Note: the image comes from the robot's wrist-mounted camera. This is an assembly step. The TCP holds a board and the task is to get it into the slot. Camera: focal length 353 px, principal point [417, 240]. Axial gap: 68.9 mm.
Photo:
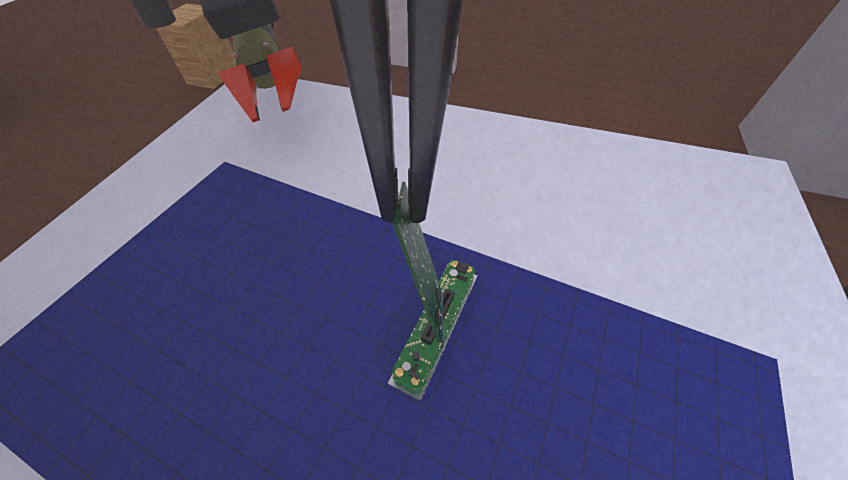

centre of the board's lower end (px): [441, 318]
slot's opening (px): [438, 313]
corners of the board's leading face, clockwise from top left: [440, 294], [442, 293], [443, 348], [440, 348]
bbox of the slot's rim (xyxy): [426, 292, 450, 336]
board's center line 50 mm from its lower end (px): [413, 239]
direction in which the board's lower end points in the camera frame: [0.28, 0.80, 0.52]
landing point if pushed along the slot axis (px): [437, 364]

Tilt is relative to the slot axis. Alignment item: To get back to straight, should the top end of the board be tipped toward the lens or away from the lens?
The top end should be tipped 18° toward the lens.

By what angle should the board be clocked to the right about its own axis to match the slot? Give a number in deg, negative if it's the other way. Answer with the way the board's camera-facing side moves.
-26

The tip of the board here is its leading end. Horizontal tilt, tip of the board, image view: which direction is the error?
Right

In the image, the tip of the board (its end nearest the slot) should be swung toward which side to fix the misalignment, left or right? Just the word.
left

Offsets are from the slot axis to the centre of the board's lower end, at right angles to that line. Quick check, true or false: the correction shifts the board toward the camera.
False

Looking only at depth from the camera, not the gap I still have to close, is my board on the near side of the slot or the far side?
It's on the near side.
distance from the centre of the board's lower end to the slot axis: 36.3 mm
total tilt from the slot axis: 24 deg
